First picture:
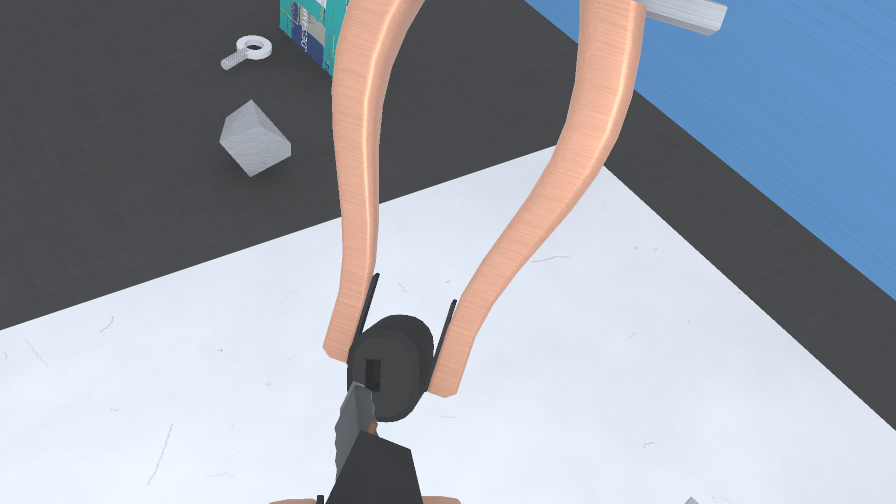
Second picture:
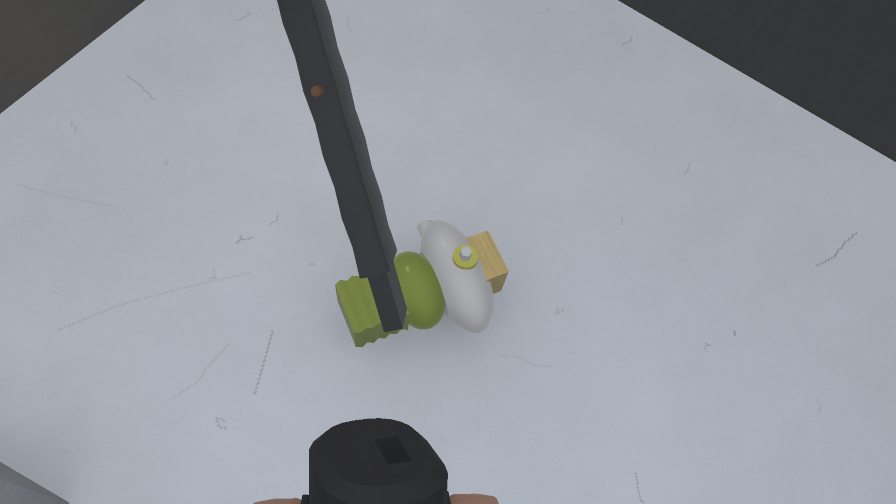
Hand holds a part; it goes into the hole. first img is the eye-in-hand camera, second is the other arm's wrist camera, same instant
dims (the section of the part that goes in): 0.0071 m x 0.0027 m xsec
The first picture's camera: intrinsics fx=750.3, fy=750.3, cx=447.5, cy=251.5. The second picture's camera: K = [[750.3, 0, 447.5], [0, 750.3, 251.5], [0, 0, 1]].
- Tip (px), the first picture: [352, 396]
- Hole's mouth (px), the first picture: [372, 375]
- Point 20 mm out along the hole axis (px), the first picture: [351, 396]
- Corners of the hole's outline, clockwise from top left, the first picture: [365, 359], [380, 360], [379, 392], [364, 391]
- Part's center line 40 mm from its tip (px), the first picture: [358, 474]
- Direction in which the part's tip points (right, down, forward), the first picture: [-0.15, -0.15, 0.98]
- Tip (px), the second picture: [396, 321]
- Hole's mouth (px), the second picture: [392, 448]
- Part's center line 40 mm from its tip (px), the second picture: [313, 39]
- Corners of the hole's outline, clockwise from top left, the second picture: [373, 437], [396, 434], [412, 459], [388, 463]
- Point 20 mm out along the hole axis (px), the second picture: [396, 321]
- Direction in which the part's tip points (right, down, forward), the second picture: [0.25, 0.93, 0.27]
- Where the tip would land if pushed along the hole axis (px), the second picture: [392, 448]
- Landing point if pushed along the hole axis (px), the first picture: [372, 375]

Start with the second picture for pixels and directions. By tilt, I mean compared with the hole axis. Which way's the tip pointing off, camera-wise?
Away from the camera.

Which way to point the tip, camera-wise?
Toward the camera.

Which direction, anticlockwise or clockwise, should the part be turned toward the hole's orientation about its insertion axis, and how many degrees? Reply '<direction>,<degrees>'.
anticlockwise,24

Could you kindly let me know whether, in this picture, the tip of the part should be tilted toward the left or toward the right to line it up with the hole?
The tip should be tilted toward the left.

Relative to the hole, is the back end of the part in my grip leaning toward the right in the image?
No

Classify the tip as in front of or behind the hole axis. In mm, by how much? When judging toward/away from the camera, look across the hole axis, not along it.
In front, 0.1 mm
